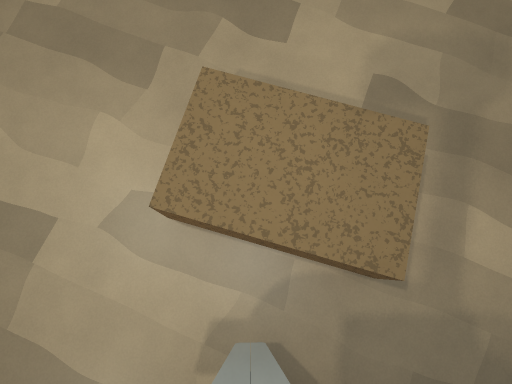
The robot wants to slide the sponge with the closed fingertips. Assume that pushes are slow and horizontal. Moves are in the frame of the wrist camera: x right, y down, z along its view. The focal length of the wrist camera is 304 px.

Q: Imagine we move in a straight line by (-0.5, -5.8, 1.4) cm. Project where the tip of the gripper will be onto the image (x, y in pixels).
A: (240, 195)

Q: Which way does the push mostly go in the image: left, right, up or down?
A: up

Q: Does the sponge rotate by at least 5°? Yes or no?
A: Yes

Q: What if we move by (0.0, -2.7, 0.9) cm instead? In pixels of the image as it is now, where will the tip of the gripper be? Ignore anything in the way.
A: (250, 269)

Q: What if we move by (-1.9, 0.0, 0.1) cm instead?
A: (200, 343)

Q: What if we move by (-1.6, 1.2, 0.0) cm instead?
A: (208, 376)

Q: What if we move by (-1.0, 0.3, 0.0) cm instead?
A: (225, 351)
